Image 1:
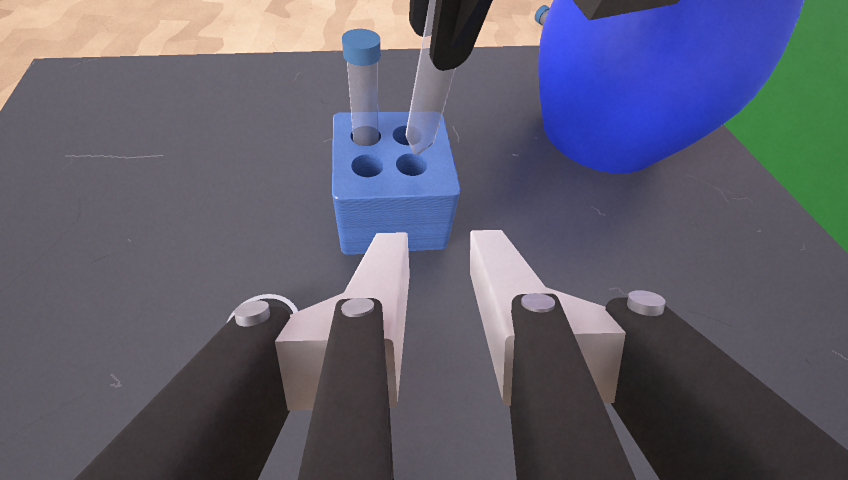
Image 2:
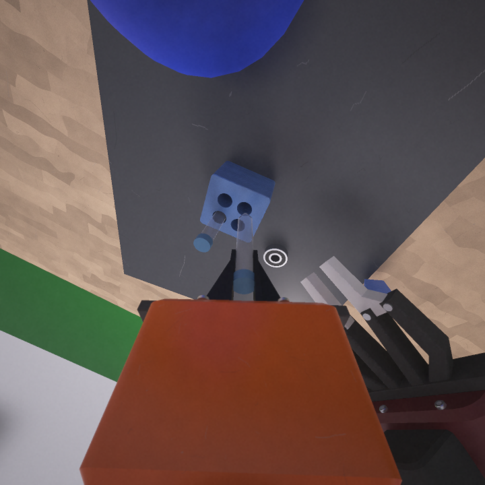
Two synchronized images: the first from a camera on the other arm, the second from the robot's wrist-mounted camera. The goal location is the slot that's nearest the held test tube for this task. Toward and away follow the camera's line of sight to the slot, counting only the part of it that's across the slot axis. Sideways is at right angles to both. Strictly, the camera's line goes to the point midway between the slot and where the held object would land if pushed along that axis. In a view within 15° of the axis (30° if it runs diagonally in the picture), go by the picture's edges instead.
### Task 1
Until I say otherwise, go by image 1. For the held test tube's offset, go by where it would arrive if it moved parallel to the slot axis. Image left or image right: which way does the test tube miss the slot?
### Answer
Image right
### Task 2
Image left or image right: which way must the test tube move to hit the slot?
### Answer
Image left
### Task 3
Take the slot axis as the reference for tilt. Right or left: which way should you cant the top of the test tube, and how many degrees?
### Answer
Left, 5 degrees
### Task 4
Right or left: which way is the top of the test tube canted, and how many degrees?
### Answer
Right, 5 degrees
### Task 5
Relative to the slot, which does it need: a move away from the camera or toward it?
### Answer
away
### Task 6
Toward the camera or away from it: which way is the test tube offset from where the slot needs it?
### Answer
Toward
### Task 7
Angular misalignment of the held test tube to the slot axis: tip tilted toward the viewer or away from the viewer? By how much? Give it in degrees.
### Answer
away, 10°
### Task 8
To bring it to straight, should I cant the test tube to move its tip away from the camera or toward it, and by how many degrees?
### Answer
Tip toward the camera, 10°
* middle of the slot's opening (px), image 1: (411, 164)
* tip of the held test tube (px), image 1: (416, 152)
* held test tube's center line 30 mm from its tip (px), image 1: (429, 97)
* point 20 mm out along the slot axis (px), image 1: (414, 126)
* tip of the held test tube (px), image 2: (245, 214)
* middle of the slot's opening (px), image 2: (244, 209)
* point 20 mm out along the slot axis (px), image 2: (239, 220)
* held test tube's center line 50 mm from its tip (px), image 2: (244, 252)
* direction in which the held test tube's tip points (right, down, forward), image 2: [0.02, -0.60, 0.80]
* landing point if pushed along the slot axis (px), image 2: (247, 209)
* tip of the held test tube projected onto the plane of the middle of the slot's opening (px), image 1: (415, 168)
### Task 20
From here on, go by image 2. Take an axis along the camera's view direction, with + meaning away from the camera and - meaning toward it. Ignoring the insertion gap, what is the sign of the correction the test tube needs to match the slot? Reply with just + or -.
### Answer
+
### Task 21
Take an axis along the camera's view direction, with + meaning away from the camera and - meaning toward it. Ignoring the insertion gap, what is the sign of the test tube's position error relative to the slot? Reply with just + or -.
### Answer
-
